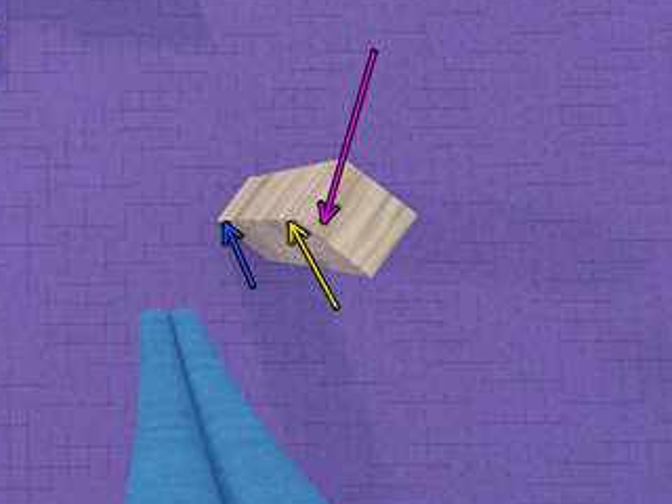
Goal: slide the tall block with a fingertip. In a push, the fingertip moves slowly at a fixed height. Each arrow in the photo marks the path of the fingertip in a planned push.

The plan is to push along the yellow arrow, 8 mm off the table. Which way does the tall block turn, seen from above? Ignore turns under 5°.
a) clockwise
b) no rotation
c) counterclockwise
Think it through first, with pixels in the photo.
The push goes from (336, 307) to (291, 224).
In the photo, it goes mostly up.
The center of mass is at (298, 218). Projected to the push's height, it's at (263, 218).
The push's line passes right of the center of mass.
Pushing up, right of the center of mass, turns it counterclockwise.
Answer: c
